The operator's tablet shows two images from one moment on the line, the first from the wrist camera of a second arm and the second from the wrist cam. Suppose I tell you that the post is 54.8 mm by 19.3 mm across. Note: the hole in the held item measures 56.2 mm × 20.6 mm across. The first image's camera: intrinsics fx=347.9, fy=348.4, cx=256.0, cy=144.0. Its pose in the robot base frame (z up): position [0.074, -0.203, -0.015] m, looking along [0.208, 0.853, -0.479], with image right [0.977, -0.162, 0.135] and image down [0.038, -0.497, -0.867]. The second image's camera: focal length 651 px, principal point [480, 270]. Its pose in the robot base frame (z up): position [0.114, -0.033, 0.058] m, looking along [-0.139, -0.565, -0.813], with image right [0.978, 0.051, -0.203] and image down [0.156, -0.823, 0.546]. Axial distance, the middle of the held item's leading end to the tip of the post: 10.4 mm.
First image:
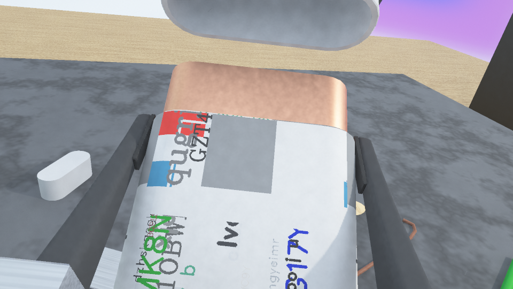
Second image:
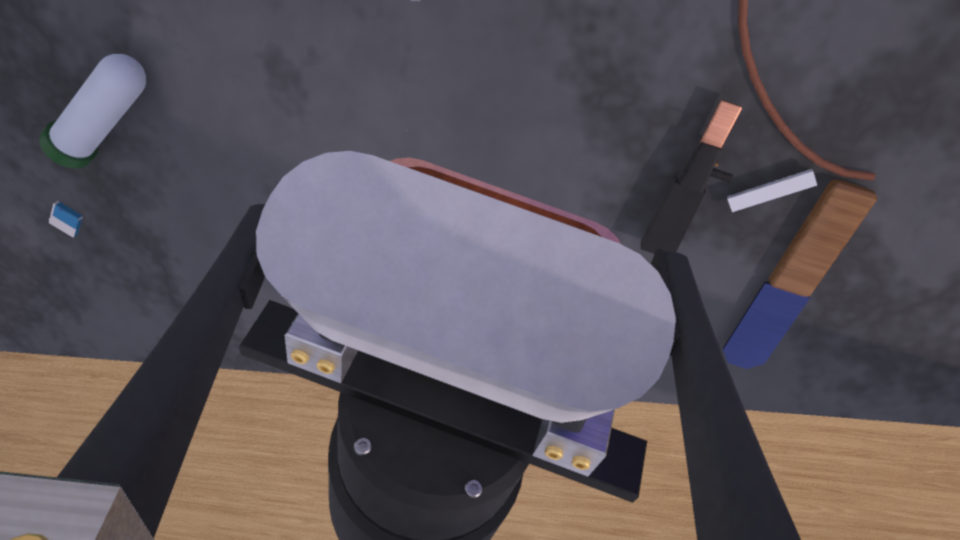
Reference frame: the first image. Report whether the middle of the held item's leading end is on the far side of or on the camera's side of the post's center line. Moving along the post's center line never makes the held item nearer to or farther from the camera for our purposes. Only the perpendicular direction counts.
Camera's side

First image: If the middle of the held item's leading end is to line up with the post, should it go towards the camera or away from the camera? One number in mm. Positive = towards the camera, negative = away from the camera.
-19.9
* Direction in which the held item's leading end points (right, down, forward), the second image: [-0.05, 0.29, 0.96]
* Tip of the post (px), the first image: [259, 86]
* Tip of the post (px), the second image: [492, 232]
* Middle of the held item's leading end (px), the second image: [461, 313]
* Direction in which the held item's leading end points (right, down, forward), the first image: [-0.09, 0.91, -0.40]

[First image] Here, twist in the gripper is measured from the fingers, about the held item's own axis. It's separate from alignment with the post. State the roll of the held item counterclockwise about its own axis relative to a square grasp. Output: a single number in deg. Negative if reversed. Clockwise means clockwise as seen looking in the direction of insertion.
-14
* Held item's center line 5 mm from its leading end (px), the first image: [269, 2]

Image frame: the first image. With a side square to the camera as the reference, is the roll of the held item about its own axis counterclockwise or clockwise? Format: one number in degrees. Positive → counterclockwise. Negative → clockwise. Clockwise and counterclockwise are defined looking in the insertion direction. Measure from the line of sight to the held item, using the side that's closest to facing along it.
0
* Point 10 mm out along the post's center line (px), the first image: [262, 60]
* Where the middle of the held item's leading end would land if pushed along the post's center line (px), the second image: [459, 325]
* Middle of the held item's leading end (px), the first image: [268, 15]

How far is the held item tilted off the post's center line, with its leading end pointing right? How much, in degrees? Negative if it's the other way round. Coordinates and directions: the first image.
0

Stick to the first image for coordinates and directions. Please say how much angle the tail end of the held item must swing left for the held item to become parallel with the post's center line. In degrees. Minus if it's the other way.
0
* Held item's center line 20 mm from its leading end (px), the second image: [464, 282]
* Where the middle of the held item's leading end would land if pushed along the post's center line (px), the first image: [265, 45]
